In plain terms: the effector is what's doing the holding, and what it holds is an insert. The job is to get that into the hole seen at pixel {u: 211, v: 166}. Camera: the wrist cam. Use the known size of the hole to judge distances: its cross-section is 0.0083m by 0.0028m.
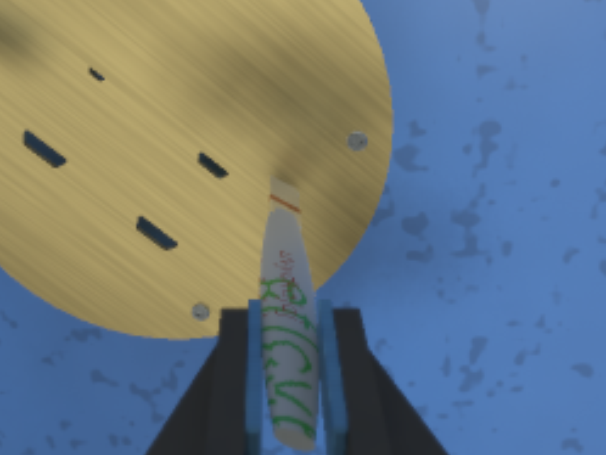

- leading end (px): (282,185)
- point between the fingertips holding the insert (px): (289,321)
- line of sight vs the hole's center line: 21°
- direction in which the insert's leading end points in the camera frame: [0.00, -0.53, 0.85]
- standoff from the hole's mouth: 2.2 mm
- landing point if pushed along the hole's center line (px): (282,182)
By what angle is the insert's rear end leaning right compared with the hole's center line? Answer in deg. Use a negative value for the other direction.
6
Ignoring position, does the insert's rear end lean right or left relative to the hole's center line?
right
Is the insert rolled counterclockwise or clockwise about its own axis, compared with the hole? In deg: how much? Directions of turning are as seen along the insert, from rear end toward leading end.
counterclockwise, 9°
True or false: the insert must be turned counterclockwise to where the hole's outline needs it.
False
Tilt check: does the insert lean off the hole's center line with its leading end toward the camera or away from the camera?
toward
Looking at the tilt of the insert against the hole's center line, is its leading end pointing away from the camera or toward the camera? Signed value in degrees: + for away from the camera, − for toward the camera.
-3
